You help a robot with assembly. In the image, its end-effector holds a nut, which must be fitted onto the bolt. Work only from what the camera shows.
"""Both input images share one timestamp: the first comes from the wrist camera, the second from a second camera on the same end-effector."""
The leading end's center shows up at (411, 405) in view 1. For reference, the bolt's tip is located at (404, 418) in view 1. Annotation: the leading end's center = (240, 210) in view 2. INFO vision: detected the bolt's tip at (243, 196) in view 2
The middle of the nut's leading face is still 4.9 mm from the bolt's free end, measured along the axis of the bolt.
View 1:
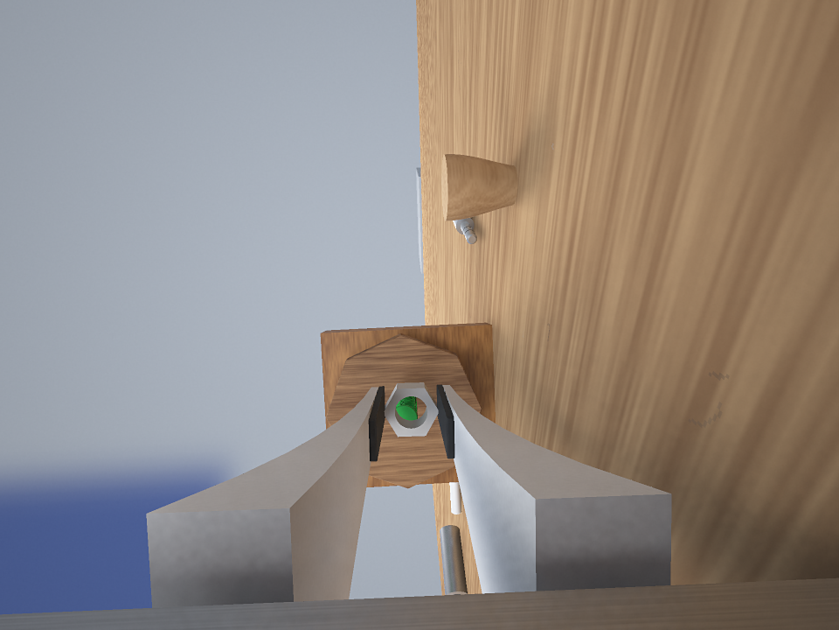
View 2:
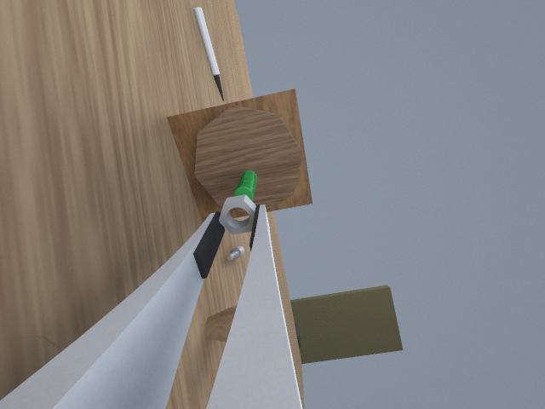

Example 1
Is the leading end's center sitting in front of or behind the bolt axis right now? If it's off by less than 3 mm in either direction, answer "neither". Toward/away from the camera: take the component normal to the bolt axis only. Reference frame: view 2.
Behind
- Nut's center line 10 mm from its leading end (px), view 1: (411, 412)
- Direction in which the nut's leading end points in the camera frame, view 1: [-0.03, -0.05, 1.00]
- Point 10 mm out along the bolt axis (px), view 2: (241, 202)
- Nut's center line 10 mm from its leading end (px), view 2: (237, 218)
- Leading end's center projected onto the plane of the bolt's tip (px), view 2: (241, 207)
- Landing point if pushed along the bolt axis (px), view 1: (411, 402)
